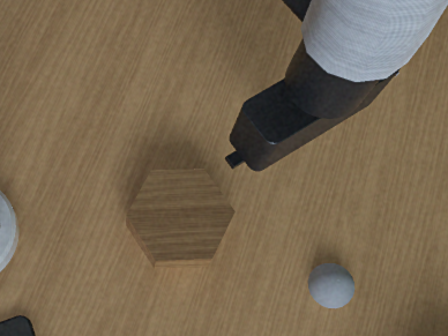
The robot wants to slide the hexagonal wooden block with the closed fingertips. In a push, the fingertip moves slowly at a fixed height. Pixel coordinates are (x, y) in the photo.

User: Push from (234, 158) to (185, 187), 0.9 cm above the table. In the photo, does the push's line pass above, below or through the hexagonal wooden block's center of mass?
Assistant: Above it

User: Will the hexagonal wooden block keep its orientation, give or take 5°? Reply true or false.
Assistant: false
